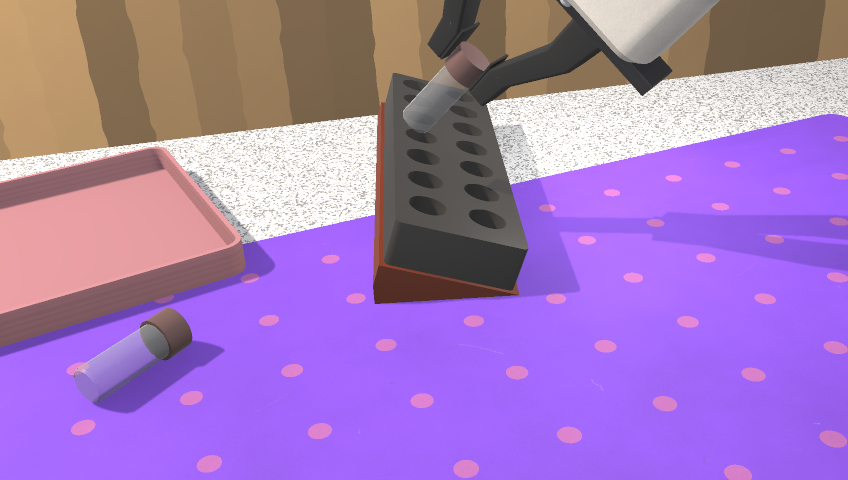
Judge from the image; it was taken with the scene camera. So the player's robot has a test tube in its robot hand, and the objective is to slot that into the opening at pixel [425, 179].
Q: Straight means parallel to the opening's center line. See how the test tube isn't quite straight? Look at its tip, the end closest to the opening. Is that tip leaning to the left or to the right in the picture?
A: Left
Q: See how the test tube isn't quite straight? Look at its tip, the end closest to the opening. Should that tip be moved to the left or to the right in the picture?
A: Right
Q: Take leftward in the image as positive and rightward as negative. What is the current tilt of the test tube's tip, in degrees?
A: 24.8°
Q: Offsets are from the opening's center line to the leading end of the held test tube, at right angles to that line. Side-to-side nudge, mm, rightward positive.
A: 12.5 mm
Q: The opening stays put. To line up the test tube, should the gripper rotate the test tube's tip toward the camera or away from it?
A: Rotate the tip 9.7° toward the camera.
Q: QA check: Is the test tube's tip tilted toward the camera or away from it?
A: The tip is tilted 9.7° away from the camera.
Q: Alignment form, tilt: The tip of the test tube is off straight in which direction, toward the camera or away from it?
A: The tip is off straight by 9.7° away from the camera.
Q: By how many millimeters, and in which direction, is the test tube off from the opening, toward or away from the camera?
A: 13.9 mm away from the camera
